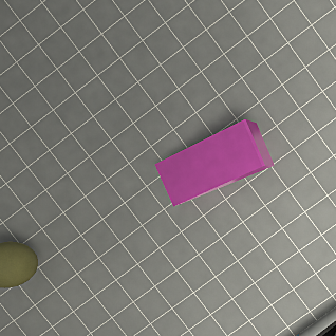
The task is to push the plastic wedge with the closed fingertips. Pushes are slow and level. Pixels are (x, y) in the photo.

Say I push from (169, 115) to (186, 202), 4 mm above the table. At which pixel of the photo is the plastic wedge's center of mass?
(224, 159)

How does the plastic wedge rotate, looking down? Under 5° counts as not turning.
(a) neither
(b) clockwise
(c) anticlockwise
c
